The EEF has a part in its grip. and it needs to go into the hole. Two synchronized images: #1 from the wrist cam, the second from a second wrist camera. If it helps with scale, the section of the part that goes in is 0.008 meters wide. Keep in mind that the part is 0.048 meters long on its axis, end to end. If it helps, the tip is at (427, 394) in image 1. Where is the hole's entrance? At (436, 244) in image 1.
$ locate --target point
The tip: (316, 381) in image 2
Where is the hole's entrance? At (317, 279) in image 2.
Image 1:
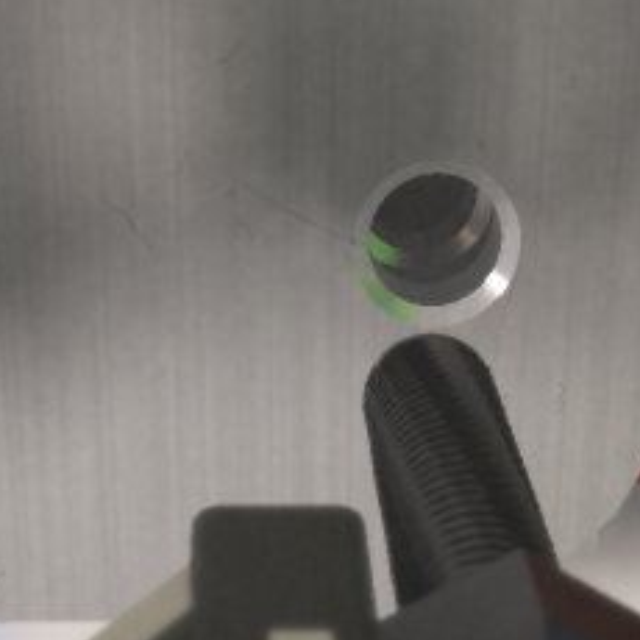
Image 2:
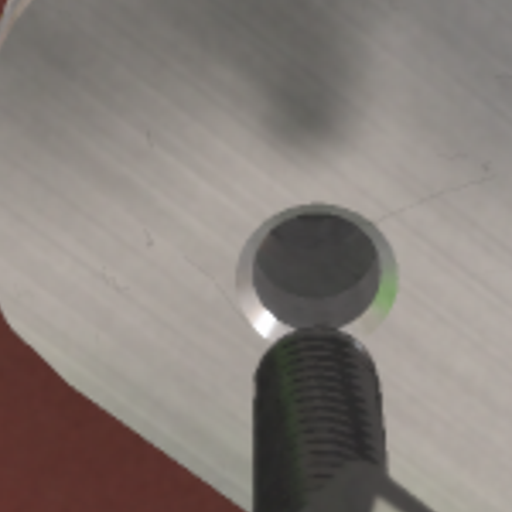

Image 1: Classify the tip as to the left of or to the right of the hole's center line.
left

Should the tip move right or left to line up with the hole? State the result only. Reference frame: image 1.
right

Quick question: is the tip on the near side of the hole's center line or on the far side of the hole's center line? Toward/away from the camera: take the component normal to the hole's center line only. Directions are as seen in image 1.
far side

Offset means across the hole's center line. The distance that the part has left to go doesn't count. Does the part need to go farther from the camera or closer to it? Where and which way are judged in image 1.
Closer to the camera, by 2 mm.
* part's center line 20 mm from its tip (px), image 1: (460, 520)
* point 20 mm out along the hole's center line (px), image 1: (465, 327)
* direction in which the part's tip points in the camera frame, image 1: [0.00, -0.47, 0.89]
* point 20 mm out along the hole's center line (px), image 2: (323, 403)
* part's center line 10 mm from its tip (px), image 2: (319, 457)
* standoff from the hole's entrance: 24 mm
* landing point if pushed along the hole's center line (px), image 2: (310, 231)
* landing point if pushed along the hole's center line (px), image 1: (398, 284)

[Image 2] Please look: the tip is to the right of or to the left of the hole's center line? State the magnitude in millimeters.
0 mm
